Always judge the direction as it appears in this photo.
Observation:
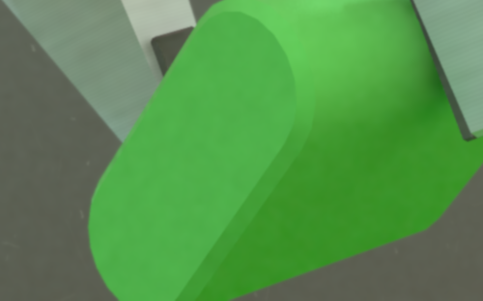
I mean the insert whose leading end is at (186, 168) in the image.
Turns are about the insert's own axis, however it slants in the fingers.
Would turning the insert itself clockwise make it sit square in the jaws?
Yes
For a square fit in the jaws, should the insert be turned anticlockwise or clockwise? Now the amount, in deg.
Clockwise, 26 degrees
